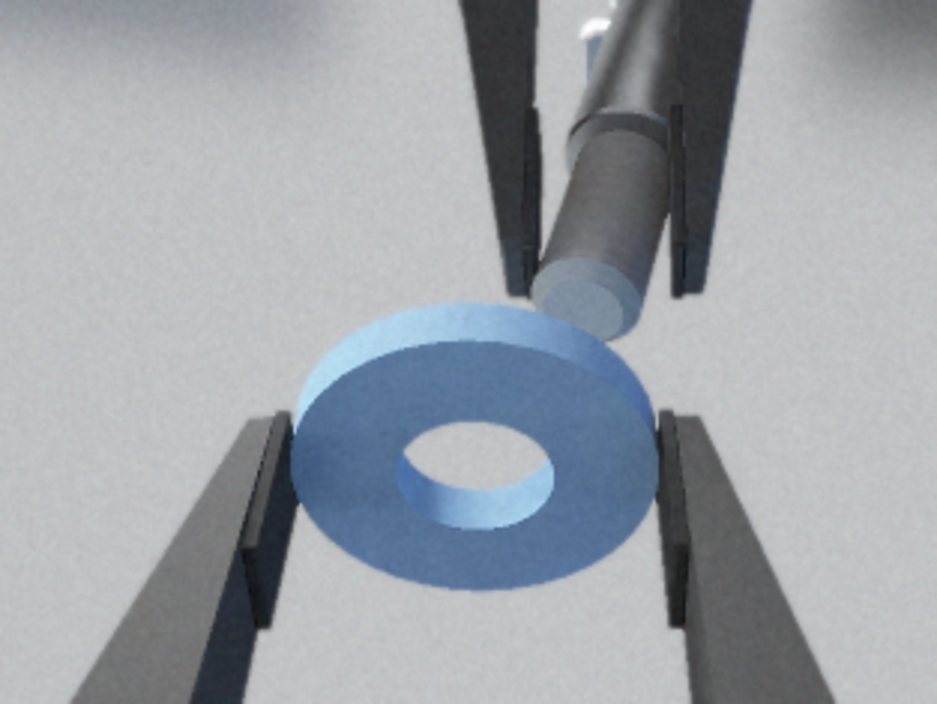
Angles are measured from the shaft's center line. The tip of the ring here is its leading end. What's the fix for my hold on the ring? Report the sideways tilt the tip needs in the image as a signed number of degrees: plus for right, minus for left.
12.1°
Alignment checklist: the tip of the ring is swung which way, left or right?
left
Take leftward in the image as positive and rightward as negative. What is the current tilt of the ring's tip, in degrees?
12.1°
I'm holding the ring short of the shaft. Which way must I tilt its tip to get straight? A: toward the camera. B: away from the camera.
A
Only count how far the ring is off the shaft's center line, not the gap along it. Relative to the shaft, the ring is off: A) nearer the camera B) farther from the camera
A
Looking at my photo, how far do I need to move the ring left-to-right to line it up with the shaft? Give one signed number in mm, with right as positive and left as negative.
+7 mm
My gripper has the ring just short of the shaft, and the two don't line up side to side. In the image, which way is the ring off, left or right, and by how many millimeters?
Left, 7 mm
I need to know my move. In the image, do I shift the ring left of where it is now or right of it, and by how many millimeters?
Right of it, 7 mm
